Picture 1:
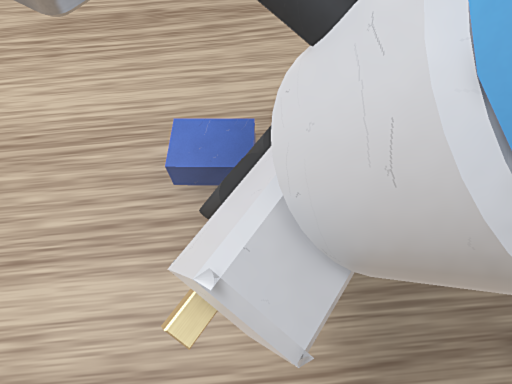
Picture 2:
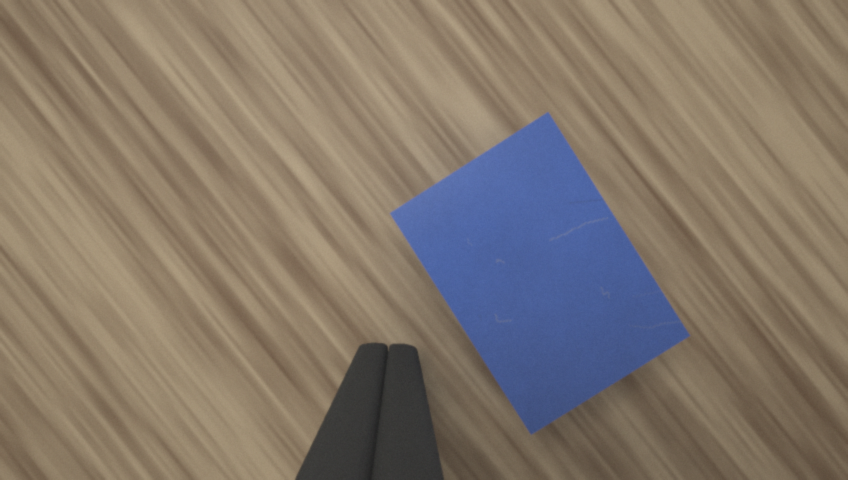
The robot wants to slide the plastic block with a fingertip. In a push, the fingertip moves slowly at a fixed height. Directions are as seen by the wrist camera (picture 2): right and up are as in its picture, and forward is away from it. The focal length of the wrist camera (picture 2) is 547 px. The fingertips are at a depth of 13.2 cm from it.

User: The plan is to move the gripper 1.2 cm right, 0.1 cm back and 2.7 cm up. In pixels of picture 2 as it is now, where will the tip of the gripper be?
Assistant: [437, 241]

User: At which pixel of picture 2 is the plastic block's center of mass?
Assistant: [529, 270]

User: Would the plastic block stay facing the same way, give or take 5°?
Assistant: No.

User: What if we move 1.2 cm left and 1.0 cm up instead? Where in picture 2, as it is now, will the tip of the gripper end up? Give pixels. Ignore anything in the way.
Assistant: [340, 311]

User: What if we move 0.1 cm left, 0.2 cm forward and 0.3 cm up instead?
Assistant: [383, 337]
